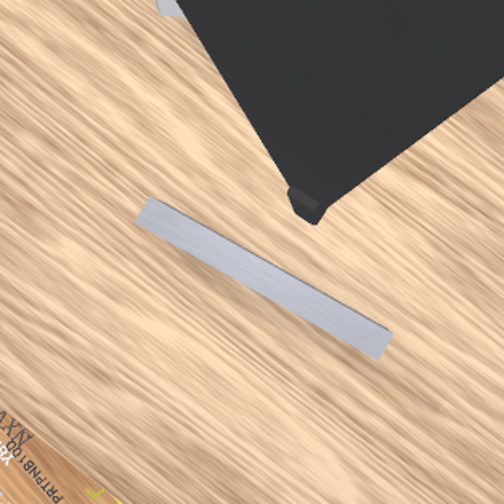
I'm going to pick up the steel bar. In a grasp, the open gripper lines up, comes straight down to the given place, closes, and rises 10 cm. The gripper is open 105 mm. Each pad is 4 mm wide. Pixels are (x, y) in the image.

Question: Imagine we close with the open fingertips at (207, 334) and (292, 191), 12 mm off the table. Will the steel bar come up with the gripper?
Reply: Yes.
